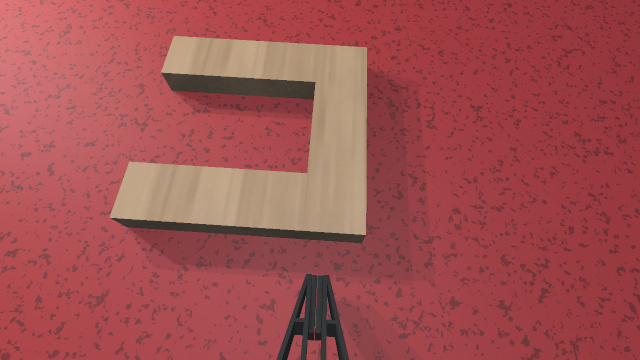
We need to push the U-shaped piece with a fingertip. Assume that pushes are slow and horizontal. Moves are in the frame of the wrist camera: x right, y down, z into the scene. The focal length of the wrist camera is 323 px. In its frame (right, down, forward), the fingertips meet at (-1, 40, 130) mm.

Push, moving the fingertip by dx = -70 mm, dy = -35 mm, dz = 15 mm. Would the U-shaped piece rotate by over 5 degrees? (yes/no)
yes

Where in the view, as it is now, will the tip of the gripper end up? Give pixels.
(161, 190)

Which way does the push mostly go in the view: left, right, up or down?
left

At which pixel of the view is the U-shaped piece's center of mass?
(273, 130)

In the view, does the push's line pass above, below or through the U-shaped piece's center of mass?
Below it

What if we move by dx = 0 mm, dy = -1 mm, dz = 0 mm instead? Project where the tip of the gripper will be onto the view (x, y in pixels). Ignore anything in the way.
(317, 275)

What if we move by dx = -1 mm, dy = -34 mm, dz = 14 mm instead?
(316, 193)
